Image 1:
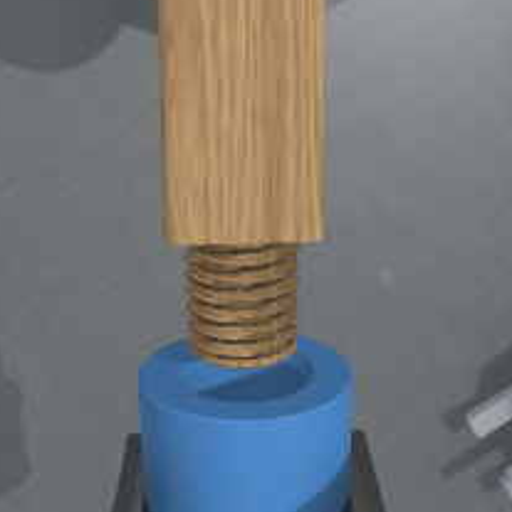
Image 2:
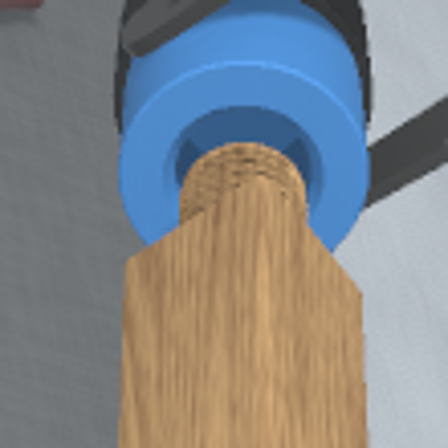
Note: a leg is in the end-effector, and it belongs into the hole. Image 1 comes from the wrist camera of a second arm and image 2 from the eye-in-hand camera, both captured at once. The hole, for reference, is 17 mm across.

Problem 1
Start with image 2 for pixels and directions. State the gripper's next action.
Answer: It's lined up and straight, so slide it straight in.

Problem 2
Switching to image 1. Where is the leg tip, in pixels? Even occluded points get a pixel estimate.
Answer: x=243, y=346

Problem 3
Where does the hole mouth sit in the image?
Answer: x=245, y=371

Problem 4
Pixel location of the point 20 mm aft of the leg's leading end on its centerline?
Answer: x=241, y=210

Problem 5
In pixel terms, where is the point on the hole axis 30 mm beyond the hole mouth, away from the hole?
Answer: x=243, y=164

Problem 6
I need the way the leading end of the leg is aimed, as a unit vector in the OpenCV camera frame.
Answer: [0.02, 0.86, 0.51]

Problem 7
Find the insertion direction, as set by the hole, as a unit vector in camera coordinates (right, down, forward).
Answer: [0.02, 0.86, 0.51]

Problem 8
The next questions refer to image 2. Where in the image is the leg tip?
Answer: x=243, y=197

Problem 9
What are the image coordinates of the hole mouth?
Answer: x=243, y=179

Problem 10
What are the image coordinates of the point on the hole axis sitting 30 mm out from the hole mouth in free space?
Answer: x=244, y=314

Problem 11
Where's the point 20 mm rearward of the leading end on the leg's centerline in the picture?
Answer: x=243, y=286

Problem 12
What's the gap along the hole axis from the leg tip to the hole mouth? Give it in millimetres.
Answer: 3.7 mm

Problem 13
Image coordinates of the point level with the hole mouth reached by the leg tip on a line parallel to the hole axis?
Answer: x=243, y=182

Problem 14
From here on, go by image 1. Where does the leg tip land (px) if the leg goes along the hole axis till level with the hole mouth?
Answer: x=243, y=370

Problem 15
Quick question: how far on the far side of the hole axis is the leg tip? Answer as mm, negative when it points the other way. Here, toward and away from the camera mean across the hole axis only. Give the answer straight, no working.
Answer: 0.2
